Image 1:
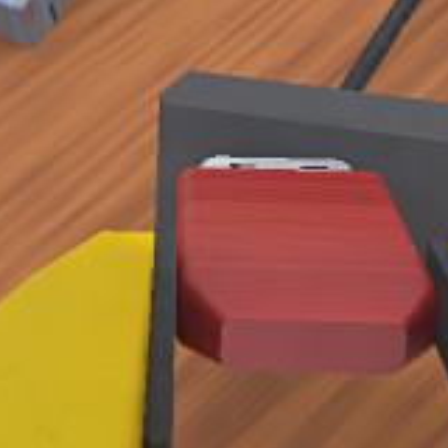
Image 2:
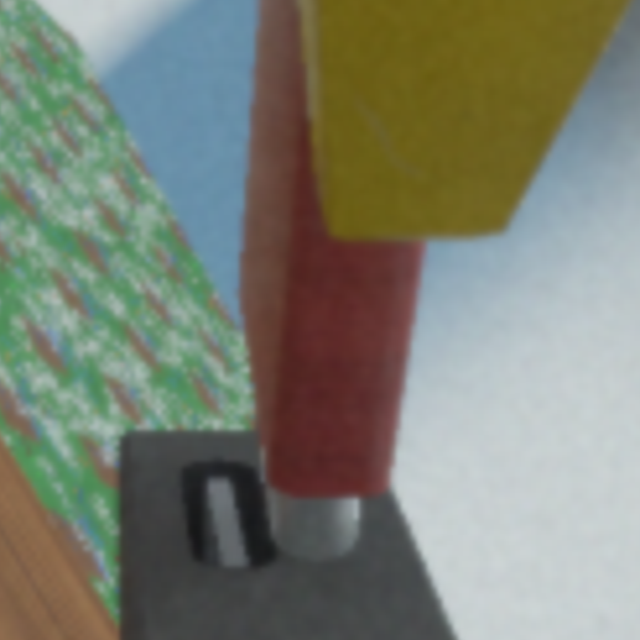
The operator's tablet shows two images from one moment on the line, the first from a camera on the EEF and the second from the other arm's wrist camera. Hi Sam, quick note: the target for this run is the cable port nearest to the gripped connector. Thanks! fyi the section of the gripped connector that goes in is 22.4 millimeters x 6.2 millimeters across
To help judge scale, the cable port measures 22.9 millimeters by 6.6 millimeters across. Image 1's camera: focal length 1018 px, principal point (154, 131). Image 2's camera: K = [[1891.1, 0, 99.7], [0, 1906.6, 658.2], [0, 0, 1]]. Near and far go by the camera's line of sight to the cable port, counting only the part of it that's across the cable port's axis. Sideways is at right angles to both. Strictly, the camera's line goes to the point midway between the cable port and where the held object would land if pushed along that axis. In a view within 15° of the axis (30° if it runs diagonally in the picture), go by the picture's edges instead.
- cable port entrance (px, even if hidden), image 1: (279, 206)
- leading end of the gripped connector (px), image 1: (275, 177)
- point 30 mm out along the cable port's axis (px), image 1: (226, 297)
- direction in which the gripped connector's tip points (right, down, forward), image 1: [0.03, -0.32, 0.95]
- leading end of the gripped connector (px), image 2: (300, 468)
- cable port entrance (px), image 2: (226, 511)
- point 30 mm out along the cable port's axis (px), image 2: (240, 114)
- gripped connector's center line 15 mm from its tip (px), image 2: (318, 301)
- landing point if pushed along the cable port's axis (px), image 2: (298, 509)
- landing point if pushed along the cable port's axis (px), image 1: (280, 169)
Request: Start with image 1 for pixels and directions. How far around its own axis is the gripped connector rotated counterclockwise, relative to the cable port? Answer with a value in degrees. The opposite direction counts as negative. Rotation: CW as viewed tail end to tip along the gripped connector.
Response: 1
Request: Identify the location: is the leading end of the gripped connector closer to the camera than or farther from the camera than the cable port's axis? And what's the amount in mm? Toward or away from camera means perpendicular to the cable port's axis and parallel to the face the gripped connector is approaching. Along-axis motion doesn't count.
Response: 5.0 mm closer
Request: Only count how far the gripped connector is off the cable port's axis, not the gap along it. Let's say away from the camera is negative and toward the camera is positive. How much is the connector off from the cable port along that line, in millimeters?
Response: +5.0 mm
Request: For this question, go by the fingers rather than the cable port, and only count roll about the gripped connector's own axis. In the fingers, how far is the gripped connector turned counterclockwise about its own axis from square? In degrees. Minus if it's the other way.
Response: 0
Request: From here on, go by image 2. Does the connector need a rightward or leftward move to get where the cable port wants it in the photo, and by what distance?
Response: Leftward, 5.6 mm
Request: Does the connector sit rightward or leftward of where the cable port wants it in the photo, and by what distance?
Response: Rightward, 5.6 mm
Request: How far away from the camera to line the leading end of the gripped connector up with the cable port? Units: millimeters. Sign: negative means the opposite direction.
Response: -0.9
